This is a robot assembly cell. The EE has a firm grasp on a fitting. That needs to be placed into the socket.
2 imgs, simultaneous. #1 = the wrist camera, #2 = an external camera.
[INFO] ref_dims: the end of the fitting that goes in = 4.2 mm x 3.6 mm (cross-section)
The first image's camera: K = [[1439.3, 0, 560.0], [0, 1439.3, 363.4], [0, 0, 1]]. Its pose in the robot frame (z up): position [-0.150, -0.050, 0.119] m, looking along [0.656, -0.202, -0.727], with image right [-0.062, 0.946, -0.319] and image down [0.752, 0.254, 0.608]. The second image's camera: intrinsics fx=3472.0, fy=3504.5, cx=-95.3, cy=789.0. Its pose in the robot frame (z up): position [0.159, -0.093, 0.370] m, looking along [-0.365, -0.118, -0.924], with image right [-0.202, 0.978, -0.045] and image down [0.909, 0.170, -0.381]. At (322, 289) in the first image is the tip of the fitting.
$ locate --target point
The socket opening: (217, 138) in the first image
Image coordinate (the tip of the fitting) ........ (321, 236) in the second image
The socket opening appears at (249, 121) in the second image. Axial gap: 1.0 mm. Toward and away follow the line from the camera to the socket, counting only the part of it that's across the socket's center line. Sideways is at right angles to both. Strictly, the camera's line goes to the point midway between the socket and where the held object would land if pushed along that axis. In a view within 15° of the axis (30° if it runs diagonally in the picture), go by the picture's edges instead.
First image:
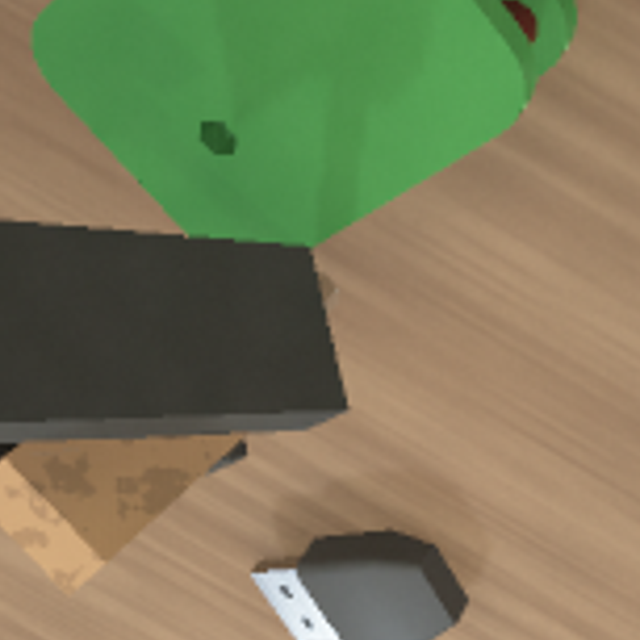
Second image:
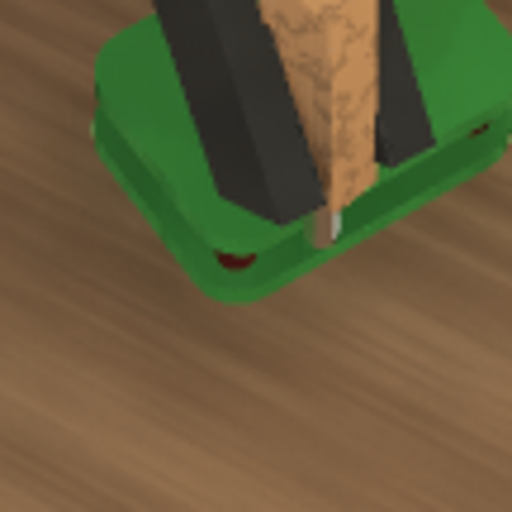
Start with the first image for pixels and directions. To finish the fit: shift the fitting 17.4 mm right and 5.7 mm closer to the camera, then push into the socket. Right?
No. That move goes the wrong way. Tilt the fitting's rear end 9° right and 3° farther from the camera, pivoting on its tip. Roll it 10° clockwise, as seen from its rear end. Shift the fitting 17.4 mm left and 5.7 mm closer to the camera. Then push it straight in.
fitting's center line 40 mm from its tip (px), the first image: (59, 509)
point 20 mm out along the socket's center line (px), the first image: (104, 251)
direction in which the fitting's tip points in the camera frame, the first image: [0.40, -0.48, 0.78]
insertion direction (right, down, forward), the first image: [0.32, -0.61, 0.73]
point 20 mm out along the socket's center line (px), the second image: (257, 23)
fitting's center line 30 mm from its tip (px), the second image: (317, 59)
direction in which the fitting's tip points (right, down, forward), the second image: [0.11, 0.51, 0.85]
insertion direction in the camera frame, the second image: [0.05, 0.38, 0.92]
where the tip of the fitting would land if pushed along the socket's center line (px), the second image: (320, 240)
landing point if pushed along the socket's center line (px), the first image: (327, 284)
